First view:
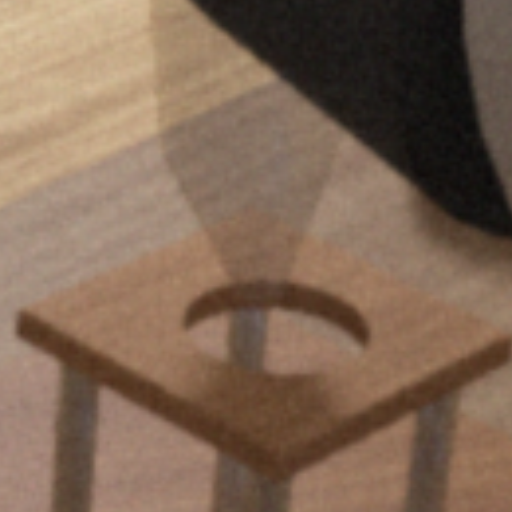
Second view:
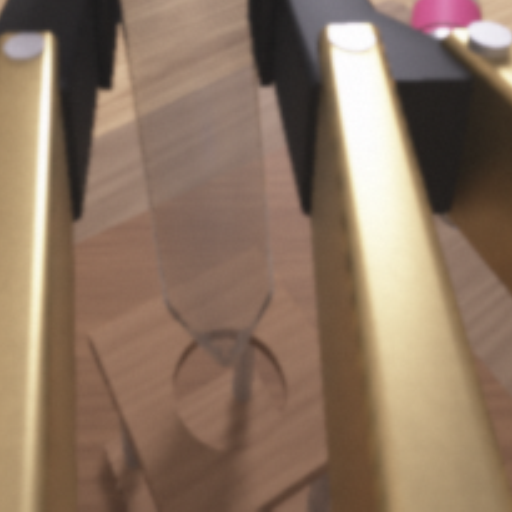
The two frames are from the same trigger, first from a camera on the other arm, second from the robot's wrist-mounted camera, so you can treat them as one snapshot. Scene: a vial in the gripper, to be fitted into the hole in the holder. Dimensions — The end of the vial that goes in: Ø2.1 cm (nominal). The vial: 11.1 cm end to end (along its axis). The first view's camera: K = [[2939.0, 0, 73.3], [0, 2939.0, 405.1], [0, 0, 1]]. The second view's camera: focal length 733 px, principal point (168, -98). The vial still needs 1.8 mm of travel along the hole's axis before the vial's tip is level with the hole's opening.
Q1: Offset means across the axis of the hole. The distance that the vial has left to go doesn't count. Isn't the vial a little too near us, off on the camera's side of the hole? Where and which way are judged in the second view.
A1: No
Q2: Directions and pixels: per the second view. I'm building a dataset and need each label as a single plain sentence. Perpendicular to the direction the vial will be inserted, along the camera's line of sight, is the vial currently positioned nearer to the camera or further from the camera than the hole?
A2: It is positioned further from the camera.
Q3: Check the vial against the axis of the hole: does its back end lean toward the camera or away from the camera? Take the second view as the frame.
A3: Away
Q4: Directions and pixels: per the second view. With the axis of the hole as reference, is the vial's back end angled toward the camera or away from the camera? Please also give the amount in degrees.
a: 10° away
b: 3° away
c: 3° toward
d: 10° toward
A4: a
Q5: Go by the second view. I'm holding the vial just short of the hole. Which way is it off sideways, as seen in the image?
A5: Left.
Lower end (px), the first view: (260, 293)
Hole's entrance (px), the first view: (276, 325)
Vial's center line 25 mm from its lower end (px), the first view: (247, 89)
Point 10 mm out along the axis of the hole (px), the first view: (284, 250)
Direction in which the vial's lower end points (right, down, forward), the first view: [0.08, 0.92, 0.39]
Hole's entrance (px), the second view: (229, 386)
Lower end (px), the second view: (225, 354)
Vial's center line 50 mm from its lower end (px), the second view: (201, 150)
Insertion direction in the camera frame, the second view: [0.02, 0.85, 0.52]
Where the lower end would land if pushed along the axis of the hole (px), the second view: (225, 359)
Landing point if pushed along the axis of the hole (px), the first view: (259, 306)
